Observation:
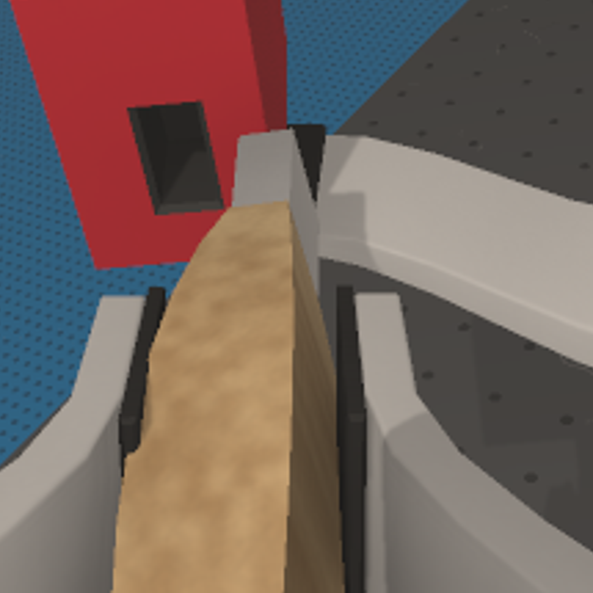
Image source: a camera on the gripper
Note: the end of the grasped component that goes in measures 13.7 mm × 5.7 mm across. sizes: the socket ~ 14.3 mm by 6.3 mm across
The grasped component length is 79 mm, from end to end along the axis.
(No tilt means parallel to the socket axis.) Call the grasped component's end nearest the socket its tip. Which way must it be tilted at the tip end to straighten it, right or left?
left
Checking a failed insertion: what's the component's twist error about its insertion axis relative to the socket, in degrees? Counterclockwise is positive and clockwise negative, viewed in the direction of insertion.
6°
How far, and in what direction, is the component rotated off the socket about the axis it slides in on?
6 degrees counterclockwise
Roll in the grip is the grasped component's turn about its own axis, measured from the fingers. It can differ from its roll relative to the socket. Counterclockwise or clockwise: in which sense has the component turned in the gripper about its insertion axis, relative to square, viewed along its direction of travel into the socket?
Counterclockwise
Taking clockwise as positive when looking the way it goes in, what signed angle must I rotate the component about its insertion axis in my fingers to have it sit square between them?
12°
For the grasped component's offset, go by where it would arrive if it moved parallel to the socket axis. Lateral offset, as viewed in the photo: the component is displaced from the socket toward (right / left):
Right
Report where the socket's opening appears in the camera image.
(177, 160)
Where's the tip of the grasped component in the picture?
(280, 177)
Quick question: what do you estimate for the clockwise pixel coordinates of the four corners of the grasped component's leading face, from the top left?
(241, 135), (292, 128), (317, 216), (269, 222)
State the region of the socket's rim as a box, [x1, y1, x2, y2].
[135, 107, 217, 210]
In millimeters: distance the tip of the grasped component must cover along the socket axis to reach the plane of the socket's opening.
2.0 mm
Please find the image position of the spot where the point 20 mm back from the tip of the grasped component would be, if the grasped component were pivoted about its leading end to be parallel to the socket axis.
(280, 326)
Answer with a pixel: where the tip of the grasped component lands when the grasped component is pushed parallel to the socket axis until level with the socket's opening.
(280, 164)
